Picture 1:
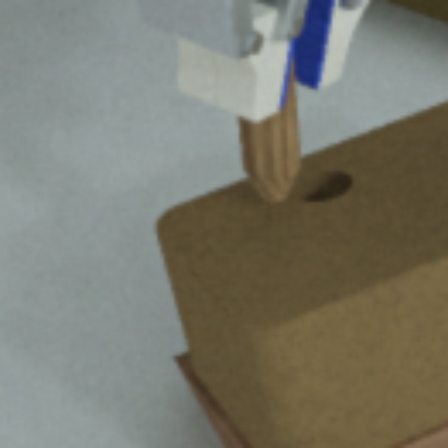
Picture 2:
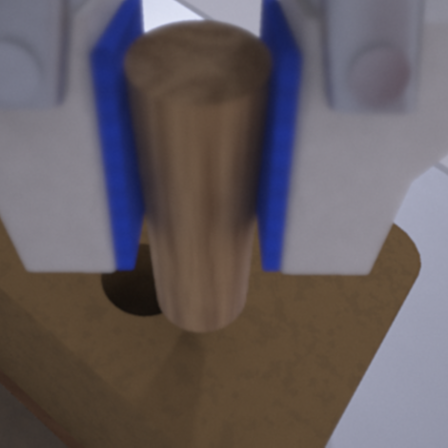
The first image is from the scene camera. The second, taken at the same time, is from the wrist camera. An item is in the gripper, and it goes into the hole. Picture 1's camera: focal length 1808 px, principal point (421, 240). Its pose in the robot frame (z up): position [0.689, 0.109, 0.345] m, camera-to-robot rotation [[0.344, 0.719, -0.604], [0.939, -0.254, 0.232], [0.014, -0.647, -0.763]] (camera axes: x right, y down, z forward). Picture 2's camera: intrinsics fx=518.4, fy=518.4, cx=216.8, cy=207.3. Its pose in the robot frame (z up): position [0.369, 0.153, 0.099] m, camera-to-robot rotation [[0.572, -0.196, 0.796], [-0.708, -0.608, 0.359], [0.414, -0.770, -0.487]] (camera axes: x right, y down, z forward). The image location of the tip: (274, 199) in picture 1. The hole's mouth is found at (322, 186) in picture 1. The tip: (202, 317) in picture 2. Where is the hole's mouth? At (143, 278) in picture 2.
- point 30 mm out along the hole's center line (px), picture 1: (296, 66)
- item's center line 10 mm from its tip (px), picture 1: (271, 156)
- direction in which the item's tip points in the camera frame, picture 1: [0.05, 0.93, 0.36]
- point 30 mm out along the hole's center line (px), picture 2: (172, 150)
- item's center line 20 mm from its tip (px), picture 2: (201, 241)
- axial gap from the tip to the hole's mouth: 0.0015 m
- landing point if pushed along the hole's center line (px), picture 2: (200, 321)
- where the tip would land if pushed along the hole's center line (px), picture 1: (276, 205)

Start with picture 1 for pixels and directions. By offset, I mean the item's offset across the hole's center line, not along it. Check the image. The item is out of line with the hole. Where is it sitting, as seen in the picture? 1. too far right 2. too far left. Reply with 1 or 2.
2

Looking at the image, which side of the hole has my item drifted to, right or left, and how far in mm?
Left, 11.1 mm

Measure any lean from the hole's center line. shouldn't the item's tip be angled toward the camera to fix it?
no

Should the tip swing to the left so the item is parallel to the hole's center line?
no

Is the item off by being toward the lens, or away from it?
Toward the lens, 3.9 mm.

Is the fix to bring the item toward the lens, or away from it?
Away from the lens, 3.9 mm.

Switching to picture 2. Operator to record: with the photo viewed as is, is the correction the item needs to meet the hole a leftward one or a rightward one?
Leftward

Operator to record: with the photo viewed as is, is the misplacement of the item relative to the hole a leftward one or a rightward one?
Rightward
